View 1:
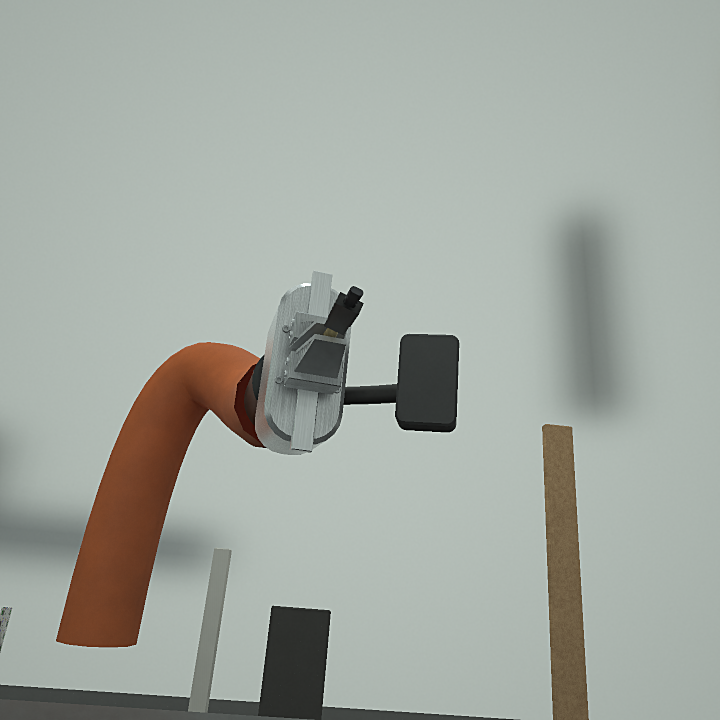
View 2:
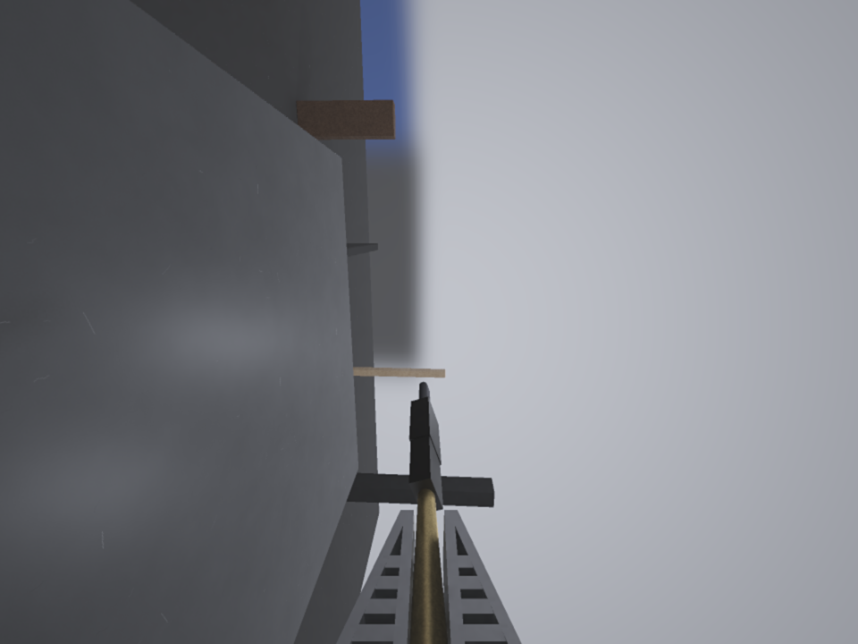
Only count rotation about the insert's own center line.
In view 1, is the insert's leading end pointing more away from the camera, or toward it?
Toward

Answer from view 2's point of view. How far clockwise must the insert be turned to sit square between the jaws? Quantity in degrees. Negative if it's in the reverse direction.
17
